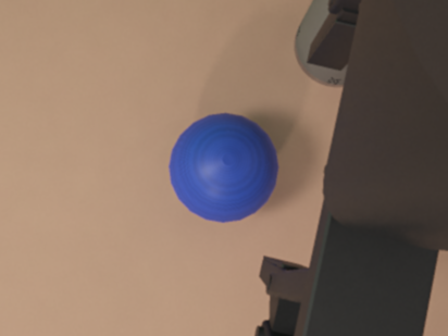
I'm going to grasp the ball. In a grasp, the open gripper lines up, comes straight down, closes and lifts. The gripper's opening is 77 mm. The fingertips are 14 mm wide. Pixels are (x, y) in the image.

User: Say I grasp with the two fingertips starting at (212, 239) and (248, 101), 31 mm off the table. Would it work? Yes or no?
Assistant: Yes
